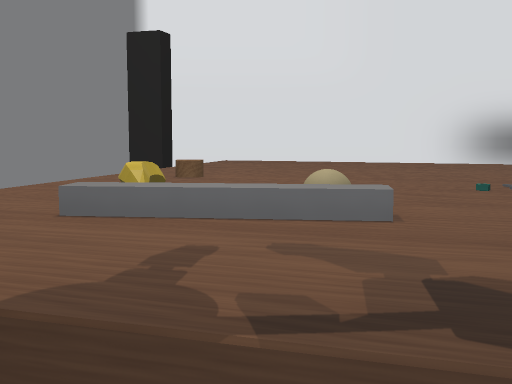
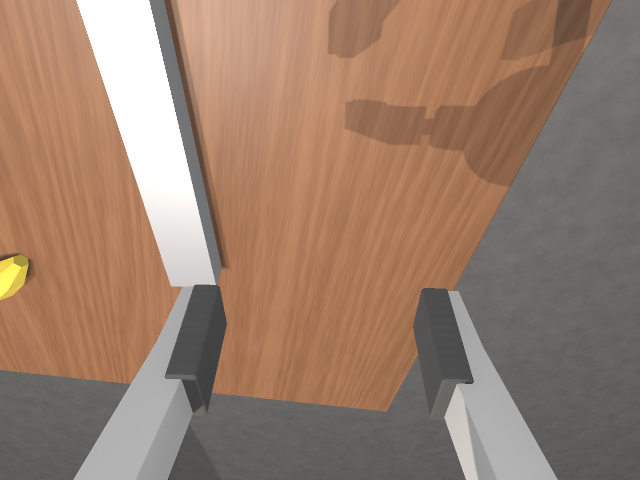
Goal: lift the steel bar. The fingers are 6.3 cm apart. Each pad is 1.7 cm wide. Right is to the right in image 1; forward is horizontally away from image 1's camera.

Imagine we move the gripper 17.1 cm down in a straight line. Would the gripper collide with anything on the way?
Yes
